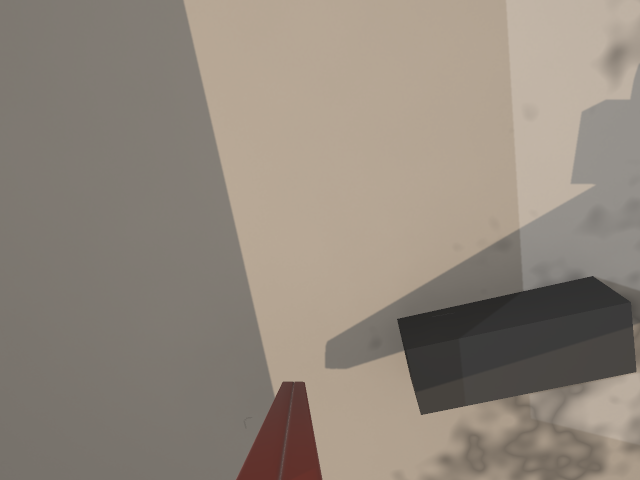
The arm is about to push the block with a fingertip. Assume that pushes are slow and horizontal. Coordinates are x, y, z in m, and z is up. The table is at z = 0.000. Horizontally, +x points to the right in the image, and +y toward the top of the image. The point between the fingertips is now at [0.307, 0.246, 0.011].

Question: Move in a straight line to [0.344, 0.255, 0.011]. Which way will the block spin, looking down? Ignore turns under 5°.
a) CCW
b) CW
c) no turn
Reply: c

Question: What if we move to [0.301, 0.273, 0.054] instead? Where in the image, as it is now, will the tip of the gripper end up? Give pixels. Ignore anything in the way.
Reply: [249, 405]

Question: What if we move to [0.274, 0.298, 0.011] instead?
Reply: [167, 224]
